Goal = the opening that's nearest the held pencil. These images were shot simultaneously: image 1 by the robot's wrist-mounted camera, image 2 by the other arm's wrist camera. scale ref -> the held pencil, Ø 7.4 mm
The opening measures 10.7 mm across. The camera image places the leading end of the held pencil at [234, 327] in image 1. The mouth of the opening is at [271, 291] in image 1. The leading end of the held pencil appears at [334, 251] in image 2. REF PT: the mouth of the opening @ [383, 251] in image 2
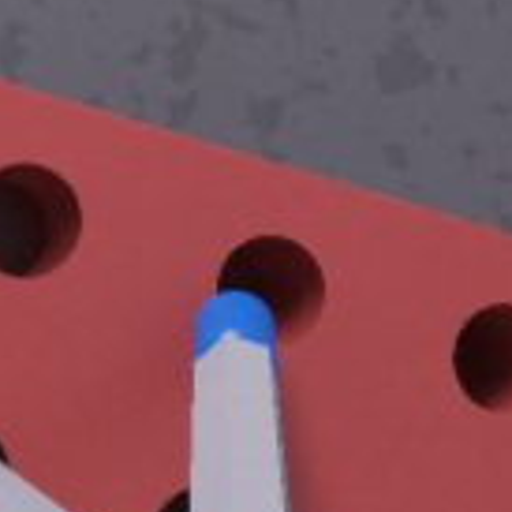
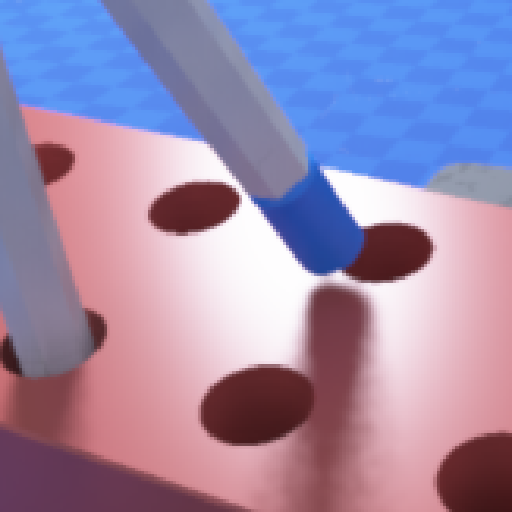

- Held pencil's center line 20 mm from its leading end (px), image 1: [237, 401]
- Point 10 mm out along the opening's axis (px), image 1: [300, 290]
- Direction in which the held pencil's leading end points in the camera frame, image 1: [0.02, -0.23, 0.97]
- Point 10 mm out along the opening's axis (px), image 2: [372, 172]
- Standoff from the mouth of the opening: 2.3 mm
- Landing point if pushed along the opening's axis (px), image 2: [337, 269]
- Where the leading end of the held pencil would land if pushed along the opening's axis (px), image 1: [228, 326]

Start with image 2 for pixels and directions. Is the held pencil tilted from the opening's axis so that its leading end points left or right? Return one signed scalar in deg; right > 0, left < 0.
18

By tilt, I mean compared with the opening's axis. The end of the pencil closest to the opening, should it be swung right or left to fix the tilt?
It should be swung left.

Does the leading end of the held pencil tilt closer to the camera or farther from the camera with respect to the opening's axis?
Farther

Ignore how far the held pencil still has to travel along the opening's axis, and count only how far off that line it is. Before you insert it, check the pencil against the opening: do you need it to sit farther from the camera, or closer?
Farther

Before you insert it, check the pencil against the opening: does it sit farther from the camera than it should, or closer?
Closer

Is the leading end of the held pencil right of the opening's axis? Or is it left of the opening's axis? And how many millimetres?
5.0 mm left

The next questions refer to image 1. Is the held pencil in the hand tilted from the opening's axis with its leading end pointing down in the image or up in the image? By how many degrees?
17° up
